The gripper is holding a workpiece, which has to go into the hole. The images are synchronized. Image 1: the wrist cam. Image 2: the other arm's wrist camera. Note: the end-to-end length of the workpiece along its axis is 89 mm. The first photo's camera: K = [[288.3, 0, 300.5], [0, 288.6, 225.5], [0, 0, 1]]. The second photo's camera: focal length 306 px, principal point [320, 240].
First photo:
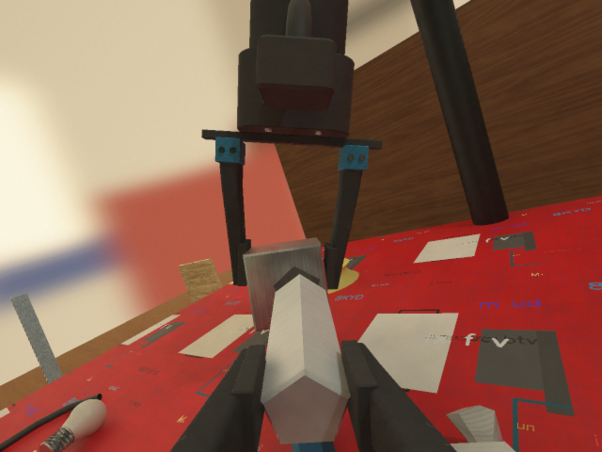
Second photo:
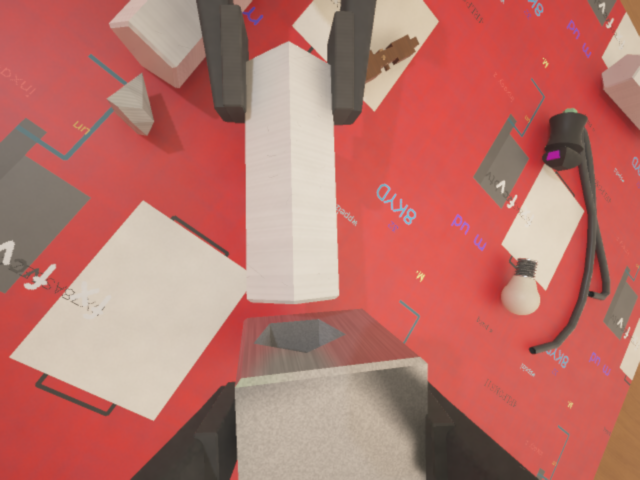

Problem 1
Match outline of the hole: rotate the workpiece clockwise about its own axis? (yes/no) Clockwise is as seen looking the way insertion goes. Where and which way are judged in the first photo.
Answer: no

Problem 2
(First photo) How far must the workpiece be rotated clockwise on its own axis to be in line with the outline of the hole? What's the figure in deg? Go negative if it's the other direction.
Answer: -6

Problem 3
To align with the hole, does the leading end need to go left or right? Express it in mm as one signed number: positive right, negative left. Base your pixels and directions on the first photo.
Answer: -1.7

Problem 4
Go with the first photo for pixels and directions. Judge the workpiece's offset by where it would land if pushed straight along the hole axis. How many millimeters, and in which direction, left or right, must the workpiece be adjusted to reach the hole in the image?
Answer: 1.7 mm, left

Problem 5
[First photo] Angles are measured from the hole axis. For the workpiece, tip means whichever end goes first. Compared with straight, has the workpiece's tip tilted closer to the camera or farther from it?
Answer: Closer to the camera.

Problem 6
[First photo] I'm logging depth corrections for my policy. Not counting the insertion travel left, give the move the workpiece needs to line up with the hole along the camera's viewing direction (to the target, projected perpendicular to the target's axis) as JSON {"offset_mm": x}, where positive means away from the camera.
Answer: {"offset_mm": -1.6}
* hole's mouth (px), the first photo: [297, 290]
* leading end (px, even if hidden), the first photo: [300, 297]
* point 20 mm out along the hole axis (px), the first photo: [298, 299]
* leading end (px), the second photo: [293, 299]
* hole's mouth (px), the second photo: [299, 333]
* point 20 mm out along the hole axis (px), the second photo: [297, 279]
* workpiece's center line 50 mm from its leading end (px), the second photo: [290, 167]
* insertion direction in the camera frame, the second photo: [0.02, 1.00, 0.07]
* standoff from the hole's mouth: 12.5 mm
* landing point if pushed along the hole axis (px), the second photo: [294, 332]
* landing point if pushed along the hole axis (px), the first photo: [300, 292]

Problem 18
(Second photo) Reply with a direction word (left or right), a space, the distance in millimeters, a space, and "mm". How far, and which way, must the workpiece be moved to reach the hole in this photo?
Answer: right 1.8 mm

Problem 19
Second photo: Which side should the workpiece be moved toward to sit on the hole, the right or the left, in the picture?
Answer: right
